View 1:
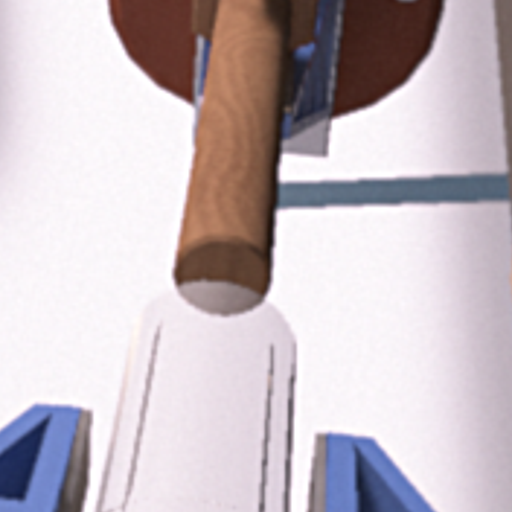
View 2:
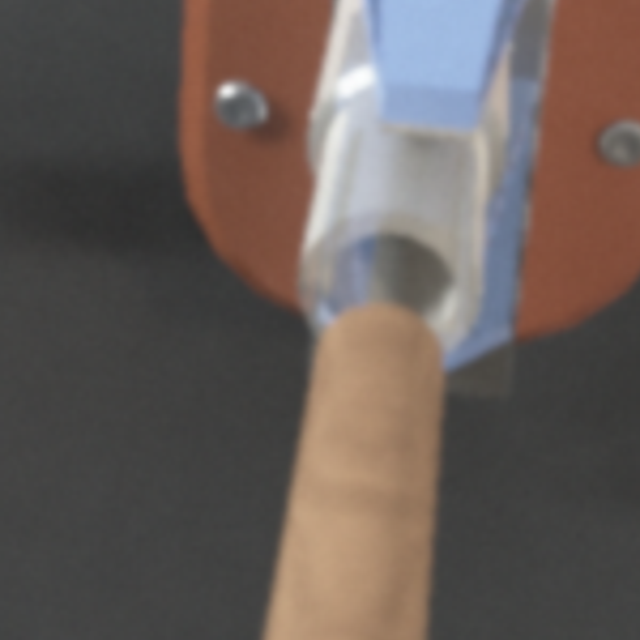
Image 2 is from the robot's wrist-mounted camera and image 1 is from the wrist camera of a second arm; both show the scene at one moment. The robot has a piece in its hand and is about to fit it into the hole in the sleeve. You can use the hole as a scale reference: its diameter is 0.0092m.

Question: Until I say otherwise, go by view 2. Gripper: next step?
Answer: It's lined up and straight, so guide it straight in.
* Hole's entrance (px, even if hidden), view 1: [213, 349]
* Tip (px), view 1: [222, 279]
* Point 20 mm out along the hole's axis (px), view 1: [233, 189]
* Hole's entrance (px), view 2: [389, 290]
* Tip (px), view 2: [381, 355]
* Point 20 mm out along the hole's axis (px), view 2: [367, 468]
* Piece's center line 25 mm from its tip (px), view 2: [348, 617]
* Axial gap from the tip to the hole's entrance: 7.9 mm
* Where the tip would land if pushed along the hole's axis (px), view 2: [389, 290]
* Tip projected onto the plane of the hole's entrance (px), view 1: [213, 349]
